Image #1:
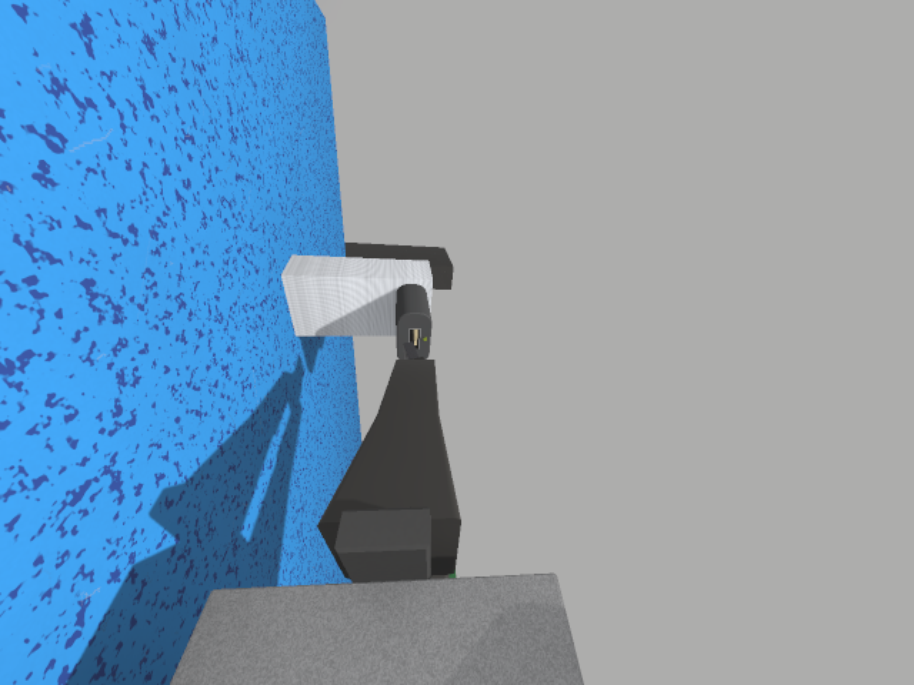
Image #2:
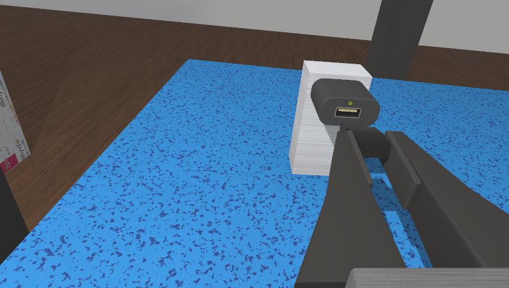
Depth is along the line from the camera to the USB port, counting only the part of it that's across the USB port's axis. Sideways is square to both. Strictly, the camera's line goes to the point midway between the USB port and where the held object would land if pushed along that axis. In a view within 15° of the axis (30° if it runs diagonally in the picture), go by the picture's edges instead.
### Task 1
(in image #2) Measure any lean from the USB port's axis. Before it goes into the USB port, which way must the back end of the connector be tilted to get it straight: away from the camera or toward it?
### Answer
The back end must be tilted 9° away from the camera.

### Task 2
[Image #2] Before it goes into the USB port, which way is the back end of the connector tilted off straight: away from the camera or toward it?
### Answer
The back end is tilted 9° toward the camera.

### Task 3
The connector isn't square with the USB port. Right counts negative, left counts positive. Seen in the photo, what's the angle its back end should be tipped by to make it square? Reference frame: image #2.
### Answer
7°

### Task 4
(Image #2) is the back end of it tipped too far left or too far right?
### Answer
right

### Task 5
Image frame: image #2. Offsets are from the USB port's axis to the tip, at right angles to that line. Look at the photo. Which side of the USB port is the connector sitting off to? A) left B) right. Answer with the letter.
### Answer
A

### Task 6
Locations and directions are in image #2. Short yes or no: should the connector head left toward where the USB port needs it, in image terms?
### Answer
No

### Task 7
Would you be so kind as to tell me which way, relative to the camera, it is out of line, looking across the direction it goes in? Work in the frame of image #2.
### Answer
Away from the camera
